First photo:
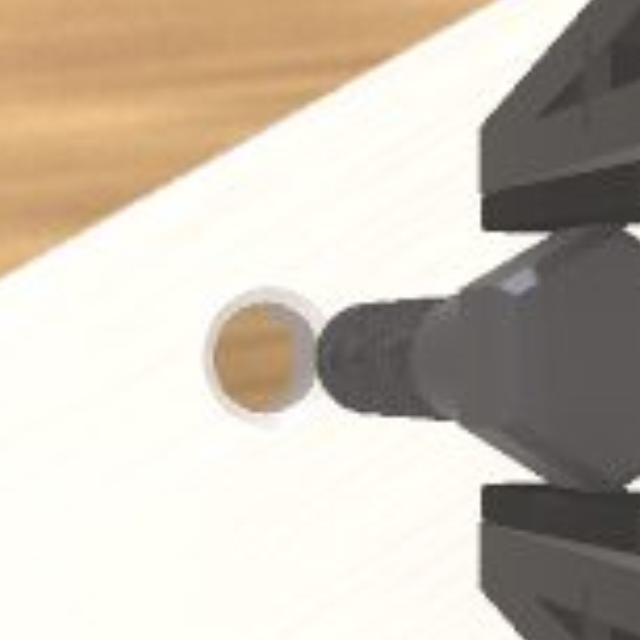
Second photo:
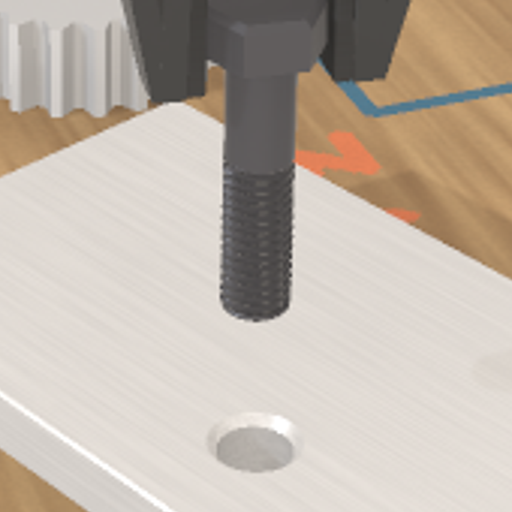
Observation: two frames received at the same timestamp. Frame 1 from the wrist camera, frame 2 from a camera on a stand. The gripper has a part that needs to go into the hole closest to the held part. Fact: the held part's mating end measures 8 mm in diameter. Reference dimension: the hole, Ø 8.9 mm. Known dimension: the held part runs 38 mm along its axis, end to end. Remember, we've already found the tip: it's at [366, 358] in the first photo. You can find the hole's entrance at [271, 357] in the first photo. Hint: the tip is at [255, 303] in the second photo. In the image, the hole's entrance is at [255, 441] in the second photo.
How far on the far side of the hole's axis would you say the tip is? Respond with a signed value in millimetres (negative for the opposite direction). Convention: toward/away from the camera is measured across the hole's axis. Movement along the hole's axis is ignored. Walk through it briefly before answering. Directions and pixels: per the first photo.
The first photo: tip at [366, 358], hole at [271, 357]
The second photo: tip at [255, 303], hole at [255, 441]
Let g be the gap along the axis, d the offset away from the first photo's camera, and s the offset downward in the first photo
s ≈ 0.0 mm
In the first photo it looks 6.7 mm out along the axis: 0.29 g + 0.96 d = 6.7
In the second photo it looks 15.1 mm out along the axis: 0.8 g + 0.58 d + 0.16 s = 15.1
Solving: g = 17.7 mm, d = 1.6 mm
Final answer: 1.6
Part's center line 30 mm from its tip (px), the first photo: [548, 358]
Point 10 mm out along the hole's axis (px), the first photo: [310, 357]
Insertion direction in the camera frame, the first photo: [-0.24, 0.00, 0.97]
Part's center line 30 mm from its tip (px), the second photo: [261, 65]
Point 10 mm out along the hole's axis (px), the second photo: [257, 368]
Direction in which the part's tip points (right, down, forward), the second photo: [-0.01, 0.90, 0.43]
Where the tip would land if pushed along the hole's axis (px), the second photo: [251, 433]
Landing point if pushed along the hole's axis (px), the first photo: [290, 358]
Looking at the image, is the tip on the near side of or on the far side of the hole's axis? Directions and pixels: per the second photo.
Far side
